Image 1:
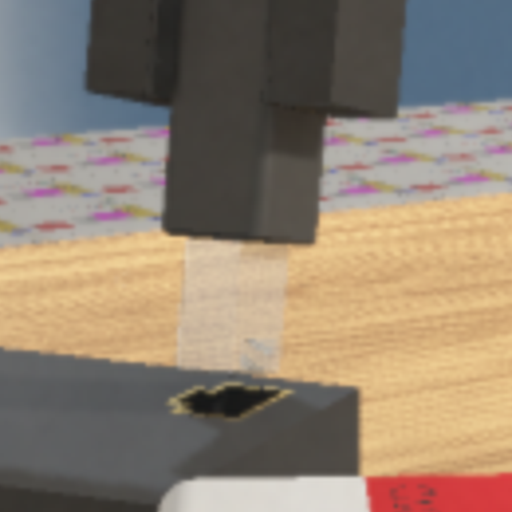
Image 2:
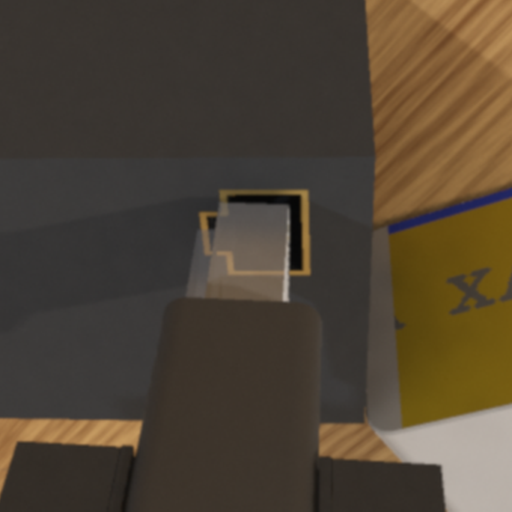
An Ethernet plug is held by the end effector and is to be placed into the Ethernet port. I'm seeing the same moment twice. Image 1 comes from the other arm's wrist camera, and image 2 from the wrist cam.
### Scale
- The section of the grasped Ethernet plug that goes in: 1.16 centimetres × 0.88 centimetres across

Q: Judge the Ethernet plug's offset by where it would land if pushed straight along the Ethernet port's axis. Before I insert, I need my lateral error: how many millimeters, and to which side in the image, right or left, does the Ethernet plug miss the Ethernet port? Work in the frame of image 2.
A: 1.1 mm, left
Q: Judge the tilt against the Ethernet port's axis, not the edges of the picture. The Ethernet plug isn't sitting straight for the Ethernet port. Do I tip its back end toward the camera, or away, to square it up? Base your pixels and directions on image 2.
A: Away
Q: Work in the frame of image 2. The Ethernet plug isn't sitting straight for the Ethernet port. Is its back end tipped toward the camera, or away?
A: Toward
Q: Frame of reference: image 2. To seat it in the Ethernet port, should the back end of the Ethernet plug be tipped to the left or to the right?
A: right
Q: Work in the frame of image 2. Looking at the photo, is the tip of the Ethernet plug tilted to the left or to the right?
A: To the right.
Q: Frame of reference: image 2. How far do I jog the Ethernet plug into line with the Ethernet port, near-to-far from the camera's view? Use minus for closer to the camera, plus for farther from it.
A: +1.2 mm
